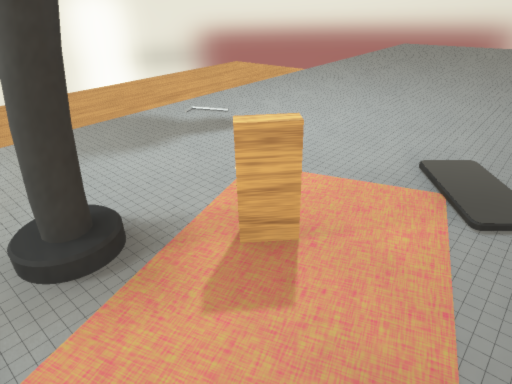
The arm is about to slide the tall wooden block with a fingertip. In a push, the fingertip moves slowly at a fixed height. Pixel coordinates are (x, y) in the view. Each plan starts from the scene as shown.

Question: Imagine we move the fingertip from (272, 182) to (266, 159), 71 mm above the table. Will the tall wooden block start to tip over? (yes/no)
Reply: yes

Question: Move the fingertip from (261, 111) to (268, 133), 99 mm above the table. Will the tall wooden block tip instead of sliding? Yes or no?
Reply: Yes
